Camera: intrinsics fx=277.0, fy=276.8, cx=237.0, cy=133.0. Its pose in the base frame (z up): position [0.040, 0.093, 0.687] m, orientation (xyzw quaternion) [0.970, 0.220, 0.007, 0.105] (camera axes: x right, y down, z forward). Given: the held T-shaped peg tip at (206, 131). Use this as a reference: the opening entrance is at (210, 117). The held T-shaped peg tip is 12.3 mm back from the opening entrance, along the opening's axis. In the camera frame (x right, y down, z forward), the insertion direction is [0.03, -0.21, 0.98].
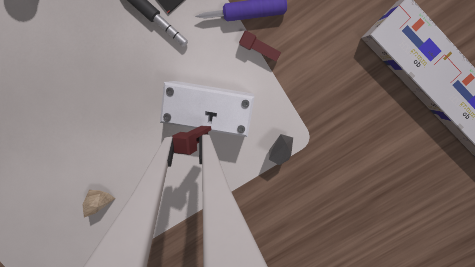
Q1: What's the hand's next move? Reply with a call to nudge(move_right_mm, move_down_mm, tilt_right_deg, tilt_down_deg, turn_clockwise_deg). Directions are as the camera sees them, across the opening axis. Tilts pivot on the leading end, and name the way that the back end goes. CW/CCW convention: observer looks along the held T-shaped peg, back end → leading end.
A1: nudge(0.9, -7.1, 20, -4, 11)

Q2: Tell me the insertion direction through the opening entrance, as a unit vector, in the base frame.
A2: [0.00, 0.00, -1.00]

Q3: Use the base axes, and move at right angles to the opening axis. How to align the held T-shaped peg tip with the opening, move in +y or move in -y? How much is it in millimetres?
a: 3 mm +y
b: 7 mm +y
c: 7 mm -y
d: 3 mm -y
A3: b

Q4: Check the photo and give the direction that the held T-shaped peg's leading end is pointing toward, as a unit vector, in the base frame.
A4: [0.28, 0.22, -0.94]
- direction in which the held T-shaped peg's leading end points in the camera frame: [0.38, -0.26, 0.89]
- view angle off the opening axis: 11 deg
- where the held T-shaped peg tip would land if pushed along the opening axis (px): (209, 127)
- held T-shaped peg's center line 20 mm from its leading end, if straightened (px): (201, 138)
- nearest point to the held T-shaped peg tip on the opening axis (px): (207, 120)
